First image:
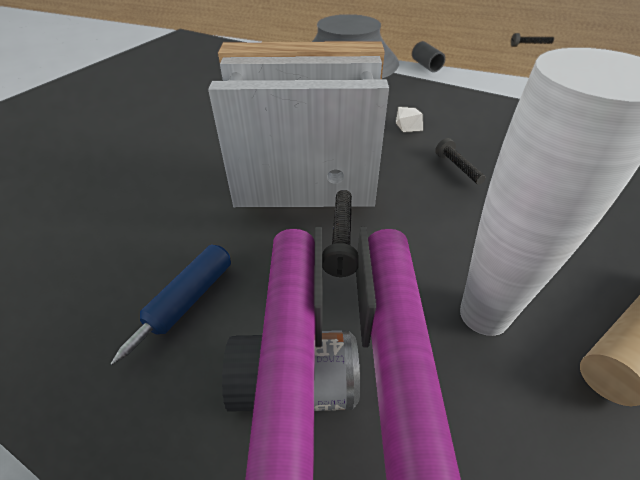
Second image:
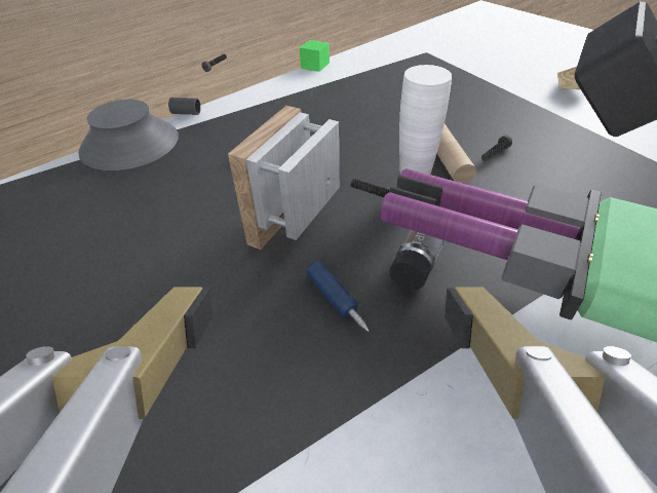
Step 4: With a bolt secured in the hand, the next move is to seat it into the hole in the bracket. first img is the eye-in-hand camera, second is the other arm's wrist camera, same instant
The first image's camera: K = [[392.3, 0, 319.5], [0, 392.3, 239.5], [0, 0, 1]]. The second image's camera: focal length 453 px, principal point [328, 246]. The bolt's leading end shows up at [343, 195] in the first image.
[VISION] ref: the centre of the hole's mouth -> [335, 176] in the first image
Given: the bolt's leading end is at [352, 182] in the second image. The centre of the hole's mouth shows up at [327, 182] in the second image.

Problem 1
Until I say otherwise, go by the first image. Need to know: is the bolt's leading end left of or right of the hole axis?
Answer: Right
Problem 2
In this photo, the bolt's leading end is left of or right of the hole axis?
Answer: Right
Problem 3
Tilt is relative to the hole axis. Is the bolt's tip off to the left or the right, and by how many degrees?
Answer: The right, 4°
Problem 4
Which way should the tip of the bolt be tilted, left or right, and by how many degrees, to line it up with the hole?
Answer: Left, 4 degrees
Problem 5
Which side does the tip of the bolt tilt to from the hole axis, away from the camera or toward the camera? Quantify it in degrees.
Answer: Away, 2°
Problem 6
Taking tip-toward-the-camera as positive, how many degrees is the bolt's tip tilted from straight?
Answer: -2 degrees
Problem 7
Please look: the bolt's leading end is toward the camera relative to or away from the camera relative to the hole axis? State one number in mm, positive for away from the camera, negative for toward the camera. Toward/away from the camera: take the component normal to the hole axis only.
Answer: -3.6
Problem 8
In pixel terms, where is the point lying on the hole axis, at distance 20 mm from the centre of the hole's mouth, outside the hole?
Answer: [337, 208]
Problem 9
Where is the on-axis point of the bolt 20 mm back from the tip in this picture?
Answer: [341, 232]
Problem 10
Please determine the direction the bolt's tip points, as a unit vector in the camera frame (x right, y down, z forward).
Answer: [0.08, -0.68, 0.73]
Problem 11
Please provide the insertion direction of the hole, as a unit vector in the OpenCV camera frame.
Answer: [0.00, -0.71, 0.71]
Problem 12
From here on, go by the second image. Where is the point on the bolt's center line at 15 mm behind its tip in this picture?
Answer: [372, 189]
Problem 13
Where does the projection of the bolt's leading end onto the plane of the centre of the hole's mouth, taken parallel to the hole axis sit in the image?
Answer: [329, 176]
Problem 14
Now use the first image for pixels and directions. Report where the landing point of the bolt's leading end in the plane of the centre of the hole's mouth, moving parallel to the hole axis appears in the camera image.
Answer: [341, 168]
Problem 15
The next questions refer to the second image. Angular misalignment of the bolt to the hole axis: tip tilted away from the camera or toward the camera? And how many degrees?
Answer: Away, 5°
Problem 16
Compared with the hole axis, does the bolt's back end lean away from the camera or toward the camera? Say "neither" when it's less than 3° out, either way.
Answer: Toward
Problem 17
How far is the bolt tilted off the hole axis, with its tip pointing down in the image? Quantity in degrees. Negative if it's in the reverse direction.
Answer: -1
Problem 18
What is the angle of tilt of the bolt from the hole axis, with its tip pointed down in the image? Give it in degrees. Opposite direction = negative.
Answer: -1
